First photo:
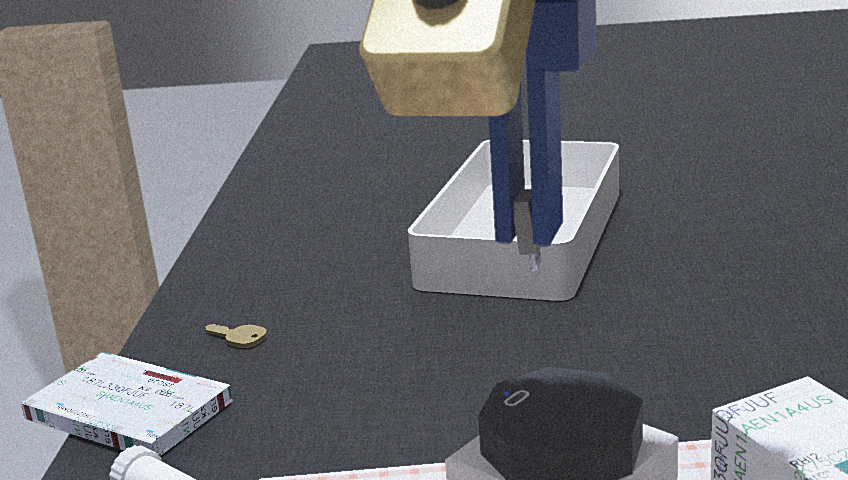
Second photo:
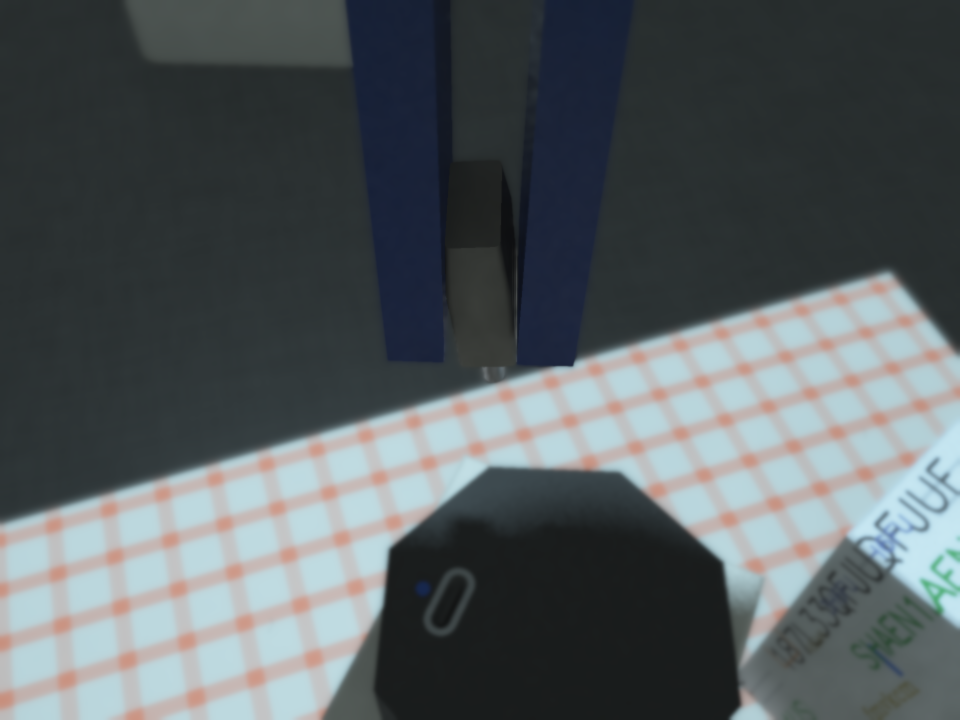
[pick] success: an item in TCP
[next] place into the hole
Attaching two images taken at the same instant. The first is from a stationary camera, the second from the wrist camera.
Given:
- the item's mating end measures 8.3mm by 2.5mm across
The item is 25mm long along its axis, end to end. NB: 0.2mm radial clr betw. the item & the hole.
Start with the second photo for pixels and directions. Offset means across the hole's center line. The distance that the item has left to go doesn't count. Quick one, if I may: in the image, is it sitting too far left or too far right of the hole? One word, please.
right
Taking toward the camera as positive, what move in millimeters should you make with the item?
12 mm
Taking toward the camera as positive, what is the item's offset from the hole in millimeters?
-12 mm
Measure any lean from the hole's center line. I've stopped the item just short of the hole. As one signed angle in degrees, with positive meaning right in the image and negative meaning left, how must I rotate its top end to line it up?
6°
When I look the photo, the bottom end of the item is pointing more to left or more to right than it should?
right
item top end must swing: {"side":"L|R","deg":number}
{"side":"R","deg":6}
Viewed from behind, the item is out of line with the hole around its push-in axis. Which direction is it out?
Counterclockwise
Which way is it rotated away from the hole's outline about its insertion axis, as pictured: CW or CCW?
CCW
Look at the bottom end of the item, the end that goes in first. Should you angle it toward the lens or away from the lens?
toward
